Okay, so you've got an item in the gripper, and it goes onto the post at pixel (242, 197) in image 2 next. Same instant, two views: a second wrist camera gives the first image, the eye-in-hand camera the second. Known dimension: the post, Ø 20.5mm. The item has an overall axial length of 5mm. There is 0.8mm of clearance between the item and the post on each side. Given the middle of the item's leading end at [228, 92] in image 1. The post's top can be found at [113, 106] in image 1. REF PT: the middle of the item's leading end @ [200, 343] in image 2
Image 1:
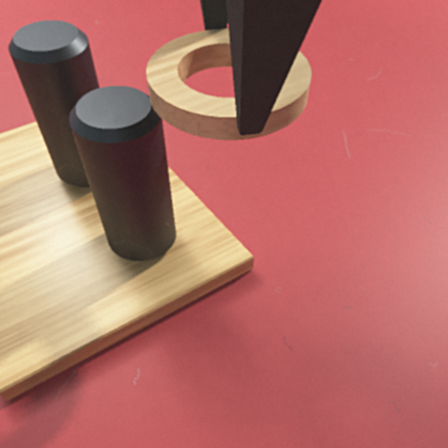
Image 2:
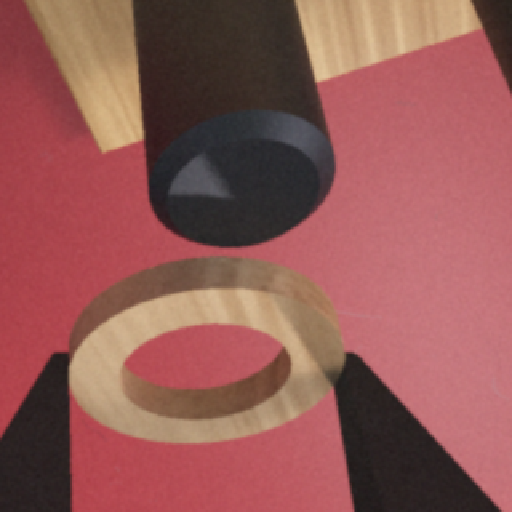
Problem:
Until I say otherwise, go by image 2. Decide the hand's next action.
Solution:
Move the item 7 mm to the right and 25 mm nearer to the camera. Then guide it straight on.
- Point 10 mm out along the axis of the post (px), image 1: [103, 57]
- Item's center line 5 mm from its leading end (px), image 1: [228, 69]
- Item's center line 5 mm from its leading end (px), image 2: [204, 374]
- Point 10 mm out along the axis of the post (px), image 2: [254, 266]
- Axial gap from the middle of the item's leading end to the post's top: 1 mm
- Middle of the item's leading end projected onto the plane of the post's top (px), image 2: [199, 336]
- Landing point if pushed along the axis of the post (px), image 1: [228, 97]

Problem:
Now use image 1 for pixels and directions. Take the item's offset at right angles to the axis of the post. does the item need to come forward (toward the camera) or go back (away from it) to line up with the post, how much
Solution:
forward, 1 mm

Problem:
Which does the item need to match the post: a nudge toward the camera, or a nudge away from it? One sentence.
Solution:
It needs a nudge toward the camera.

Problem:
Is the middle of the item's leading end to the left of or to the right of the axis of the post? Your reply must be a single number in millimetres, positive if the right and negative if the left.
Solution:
26

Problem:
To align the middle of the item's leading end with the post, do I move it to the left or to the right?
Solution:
Left
